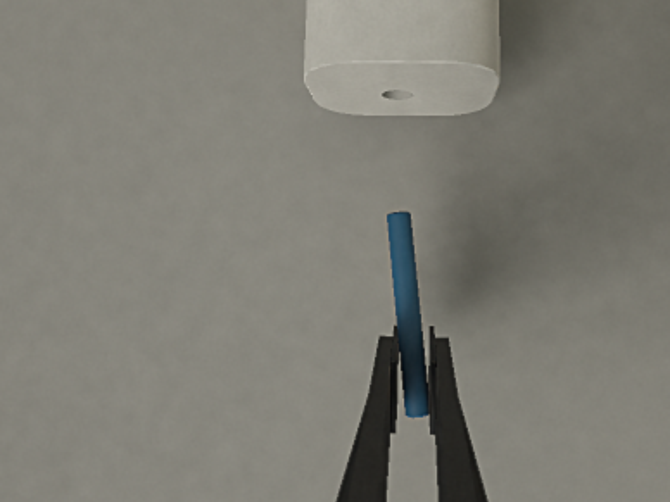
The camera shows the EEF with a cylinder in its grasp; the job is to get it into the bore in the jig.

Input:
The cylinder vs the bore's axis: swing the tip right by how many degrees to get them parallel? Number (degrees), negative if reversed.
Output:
6
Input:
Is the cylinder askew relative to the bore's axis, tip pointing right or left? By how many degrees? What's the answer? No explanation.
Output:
6° left
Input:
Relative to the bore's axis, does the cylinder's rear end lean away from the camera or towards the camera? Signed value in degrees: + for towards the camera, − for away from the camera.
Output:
0
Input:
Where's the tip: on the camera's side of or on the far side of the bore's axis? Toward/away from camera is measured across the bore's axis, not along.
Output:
Far side
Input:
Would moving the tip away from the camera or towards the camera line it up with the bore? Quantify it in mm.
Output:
3.1 mm towards
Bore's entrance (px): [397, 95]
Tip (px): [398, 213]
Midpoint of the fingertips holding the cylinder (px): [413, 358]
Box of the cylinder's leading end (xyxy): [386, 211, 410, 215]
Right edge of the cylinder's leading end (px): [410, 212]
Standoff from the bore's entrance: 24.0 mm
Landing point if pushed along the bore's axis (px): [400, 99]
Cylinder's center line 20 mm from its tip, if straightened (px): [397, 313]
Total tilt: 6°
